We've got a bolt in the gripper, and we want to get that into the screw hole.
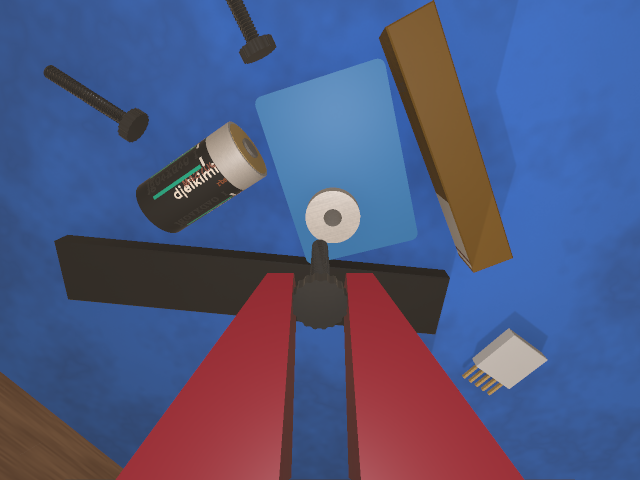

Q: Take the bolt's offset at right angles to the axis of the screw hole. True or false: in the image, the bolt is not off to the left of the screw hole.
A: False

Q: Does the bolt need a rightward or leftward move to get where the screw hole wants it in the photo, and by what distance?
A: Rightward, 4 mm

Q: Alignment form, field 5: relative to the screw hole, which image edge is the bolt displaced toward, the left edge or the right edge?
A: Left edge

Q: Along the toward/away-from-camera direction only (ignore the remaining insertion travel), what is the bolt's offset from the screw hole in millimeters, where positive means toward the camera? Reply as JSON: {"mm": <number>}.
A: {"mm": -9}

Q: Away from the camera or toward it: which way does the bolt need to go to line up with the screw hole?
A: toward

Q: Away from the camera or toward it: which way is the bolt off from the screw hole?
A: away

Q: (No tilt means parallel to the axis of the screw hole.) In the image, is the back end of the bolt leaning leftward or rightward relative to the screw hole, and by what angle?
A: Rightward, 2°
